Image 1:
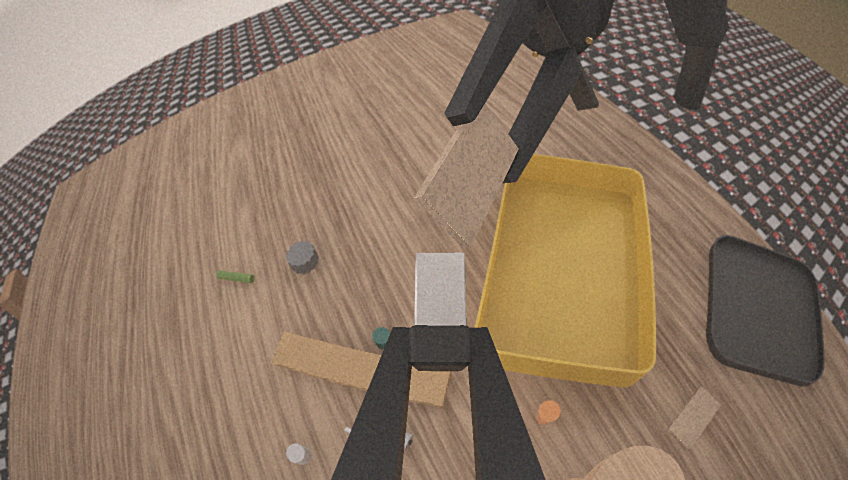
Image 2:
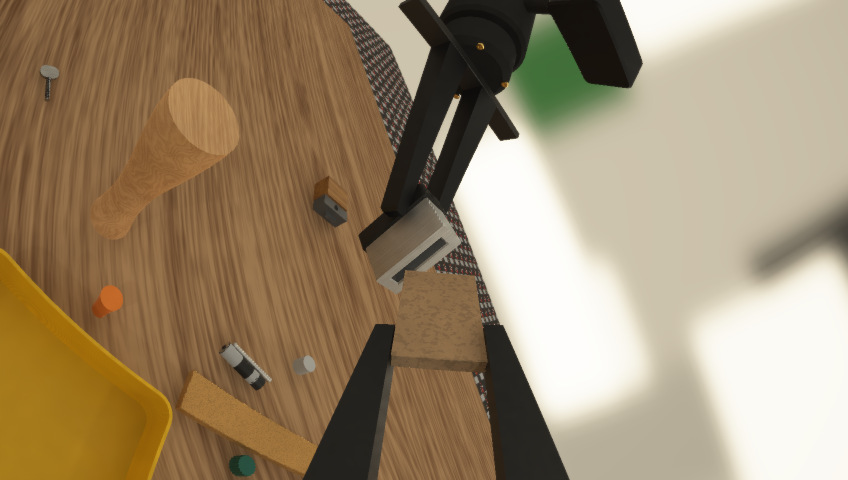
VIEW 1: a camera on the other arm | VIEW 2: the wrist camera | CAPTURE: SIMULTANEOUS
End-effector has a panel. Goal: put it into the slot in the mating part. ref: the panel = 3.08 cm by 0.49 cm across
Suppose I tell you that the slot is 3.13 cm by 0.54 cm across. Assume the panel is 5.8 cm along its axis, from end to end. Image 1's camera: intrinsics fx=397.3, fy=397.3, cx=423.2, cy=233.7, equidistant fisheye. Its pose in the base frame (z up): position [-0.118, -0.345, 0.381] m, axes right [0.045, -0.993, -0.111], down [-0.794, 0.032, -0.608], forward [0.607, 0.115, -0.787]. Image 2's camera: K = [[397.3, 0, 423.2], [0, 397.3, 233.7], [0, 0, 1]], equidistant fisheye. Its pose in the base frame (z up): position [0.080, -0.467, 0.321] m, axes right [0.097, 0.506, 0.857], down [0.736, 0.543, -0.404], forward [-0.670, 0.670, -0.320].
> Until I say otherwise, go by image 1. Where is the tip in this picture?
(443, 223)
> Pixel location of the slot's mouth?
(440, 271)
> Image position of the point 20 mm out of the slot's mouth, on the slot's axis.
(440, 223)
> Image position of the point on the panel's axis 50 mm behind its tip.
(491, 136)
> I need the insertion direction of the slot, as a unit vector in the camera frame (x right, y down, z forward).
[-0.01, 0.93, -0.38]
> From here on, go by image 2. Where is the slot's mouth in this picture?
(419, 261)
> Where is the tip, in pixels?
(439, 277)
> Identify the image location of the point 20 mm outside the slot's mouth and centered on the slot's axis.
(433, 291)
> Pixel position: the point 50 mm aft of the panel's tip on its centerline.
(438, 349)
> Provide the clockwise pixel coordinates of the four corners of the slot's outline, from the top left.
(391, 278), (441, 238), (447, 244), (398, 283)
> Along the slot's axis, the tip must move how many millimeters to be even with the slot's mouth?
17 mm
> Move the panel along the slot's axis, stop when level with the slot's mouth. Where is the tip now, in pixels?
(427, 253)
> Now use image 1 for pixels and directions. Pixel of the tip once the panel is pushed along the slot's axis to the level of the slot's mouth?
(443, 266)
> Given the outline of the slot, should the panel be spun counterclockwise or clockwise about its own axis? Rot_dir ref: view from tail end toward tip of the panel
counterclockwise
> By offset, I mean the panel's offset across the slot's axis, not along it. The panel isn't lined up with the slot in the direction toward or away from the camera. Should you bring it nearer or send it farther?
Farther
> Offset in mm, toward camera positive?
6 mm
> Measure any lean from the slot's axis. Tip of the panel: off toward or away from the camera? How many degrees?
Toward, 7°
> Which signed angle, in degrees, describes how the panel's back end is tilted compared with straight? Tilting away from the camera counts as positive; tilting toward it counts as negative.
+7°
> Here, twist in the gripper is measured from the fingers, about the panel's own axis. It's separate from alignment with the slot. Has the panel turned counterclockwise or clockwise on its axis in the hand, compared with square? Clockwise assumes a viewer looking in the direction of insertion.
clockwise
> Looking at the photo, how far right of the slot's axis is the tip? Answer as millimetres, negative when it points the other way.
+1
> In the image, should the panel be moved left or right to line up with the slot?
Left
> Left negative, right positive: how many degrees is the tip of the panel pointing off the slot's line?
-26°
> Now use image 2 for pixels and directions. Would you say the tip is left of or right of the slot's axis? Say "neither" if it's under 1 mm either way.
right
